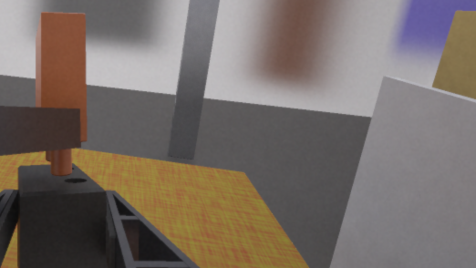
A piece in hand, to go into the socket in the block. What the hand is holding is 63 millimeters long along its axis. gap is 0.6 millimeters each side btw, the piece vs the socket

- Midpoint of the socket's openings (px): [69, 174]
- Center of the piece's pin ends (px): [57, 166]
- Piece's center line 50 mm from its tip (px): [56, 54]
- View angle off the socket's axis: 79.6 degrees
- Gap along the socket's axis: 4 mm
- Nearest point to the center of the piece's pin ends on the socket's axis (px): [69, 164]
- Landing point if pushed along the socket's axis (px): [57, 176]
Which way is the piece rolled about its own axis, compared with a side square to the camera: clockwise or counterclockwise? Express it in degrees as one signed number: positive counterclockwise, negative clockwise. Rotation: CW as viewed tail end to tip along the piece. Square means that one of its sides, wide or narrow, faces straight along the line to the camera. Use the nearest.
6.0
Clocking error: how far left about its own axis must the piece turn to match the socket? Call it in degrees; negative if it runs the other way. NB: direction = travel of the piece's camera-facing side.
-1.4
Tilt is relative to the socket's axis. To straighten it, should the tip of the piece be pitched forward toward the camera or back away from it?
The tip should be pitched forward toward the camera.
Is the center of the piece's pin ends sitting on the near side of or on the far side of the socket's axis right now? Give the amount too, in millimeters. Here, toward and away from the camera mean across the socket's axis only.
Can't tell exactly from this view: probably between 8 mm to the near side and 2 mm to the far side. A closer look or another angle would help.
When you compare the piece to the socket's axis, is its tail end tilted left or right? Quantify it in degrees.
Right, 0.3 degrees
